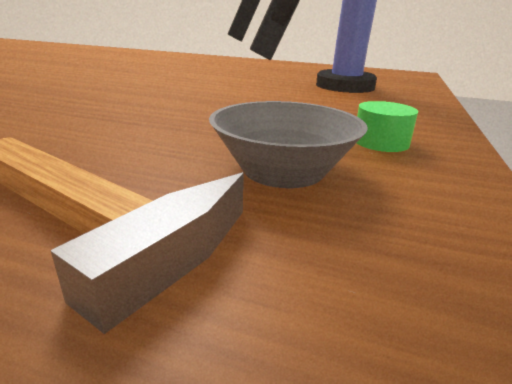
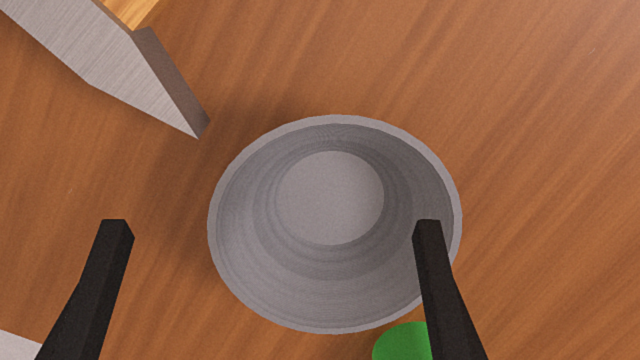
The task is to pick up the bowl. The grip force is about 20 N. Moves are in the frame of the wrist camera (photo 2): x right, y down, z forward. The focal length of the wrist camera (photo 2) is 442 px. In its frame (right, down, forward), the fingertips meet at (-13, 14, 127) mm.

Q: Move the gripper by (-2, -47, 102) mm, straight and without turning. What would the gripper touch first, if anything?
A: The bowl

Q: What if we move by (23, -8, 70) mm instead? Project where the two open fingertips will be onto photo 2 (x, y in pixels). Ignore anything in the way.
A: (249, 193) and (431, 194)

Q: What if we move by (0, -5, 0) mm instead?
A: (131, 209) and (413, 210)

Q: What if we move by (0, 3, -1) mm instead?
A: (130, 238) and (414, 238)

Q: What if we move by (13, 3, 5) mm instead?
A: (183, 236) and (453, 236)

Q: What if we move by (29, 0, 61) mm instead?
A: (262, 212) and (452, 212)

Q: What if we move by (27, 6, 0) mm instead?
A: (224, 250) and (505, 250)

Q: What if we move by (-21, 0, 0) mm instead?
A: (56, 228) and (340, 228)
